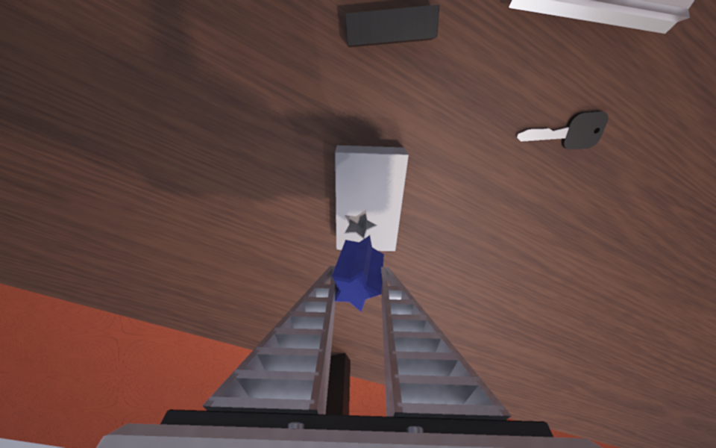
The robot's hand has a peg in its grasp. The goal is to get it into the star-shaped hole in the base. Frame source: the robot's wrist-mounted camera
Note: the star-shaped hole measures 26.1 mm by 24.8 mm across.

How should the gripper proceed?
Tilt the peg's back end 7° to the right and 7° further from the camera, pivoting on its tip. Shift the peg 2.3 mm to the left and 5.5 mm further from the camera. Then push it straight in.

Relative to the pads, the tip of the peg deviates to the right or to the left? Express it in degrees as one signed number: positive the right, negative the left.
6

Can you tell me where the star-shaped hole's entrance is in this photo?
(358, 224)

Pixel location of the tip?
(362, 251)

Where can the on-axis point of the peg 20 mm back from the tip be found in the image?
(358, 269)

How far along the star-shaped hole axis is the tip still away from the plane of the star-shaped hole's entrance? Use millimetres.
40.6 mm

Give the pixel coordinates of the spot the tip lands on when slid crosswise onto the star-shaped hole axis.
(359, 258)

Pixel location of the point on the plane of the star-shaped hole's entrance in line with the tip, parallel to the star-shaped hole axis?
(361, 218)

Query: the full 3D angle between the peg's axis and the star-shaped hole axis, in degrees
10
